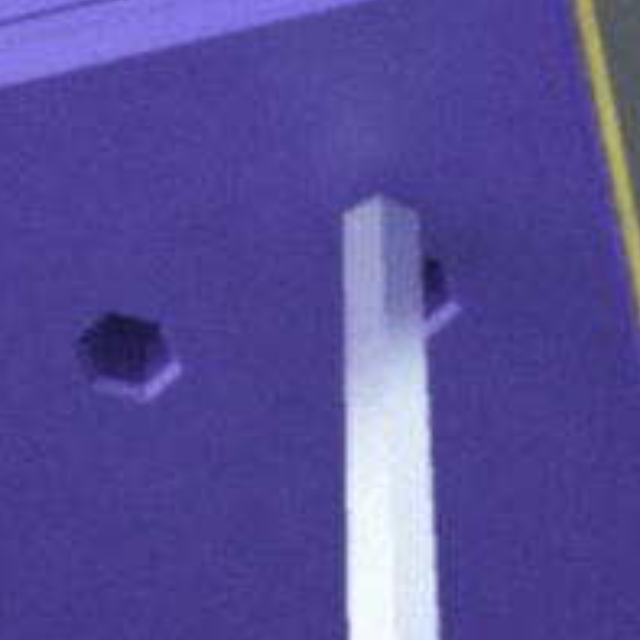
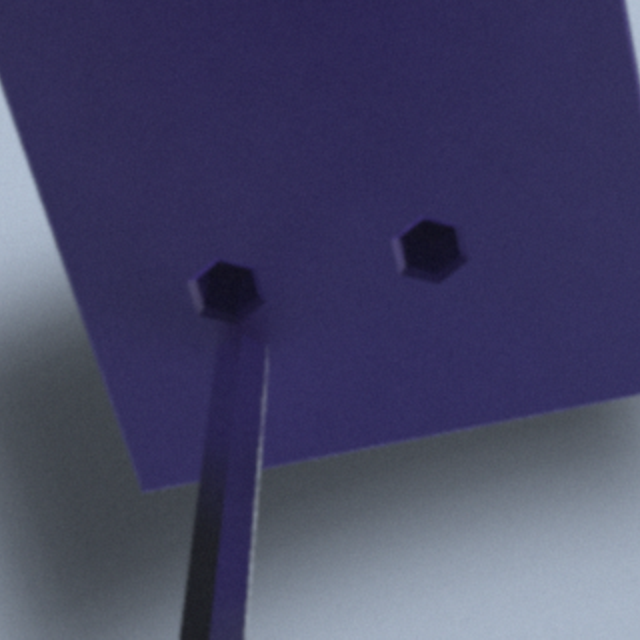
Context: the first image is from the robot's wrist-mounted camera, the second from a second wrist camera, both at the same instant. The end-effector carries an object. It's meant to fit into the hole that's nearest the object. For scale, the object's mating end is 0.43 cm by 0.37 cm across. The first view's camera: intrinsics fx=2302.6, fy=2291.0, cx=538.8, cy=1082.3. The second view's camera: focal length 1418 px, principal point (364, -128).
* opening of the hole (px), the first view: (406, 296)
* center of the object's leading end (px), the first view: (381, 229)
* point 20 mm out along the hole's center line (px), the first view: (416, 553)
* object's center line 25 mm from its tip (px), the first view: (391, 566)
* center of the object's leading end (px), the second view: (242, 356)
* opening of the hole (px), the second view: (226, 291)
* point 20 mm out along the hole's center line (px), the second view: (201, 489)
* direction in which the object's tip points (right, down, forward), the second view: [-0.01, -0.32, 0.95]
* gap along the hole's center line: 1.1 mm
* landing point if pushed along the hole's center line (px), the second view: (243, 346)
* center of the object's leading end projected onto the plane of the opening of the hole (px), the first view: (381, 216)
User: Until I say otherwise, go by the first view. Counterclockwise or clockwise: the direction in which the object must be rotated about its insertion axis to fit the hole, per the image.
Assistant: counterclockwise
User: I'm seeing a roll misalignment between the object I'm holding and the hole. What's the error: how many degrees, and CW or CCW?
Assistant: 14° CW
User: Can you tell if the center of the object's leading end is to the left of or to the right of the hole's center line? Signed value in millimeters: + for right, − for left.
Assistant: -1.2
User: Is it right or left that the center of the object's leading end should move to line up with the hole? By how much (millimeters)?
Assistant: right, 1.2 mm
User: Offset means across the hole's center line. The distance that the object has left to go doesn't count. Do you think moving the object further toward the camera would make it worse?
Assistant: Yes
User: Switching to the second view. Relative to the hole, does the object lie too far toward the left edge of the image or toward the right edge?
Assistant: It lies too far toward the right edge.
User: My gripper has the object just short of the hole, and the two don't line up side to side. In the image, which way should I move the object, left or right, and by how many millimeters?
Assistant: Left, 1.7 mm
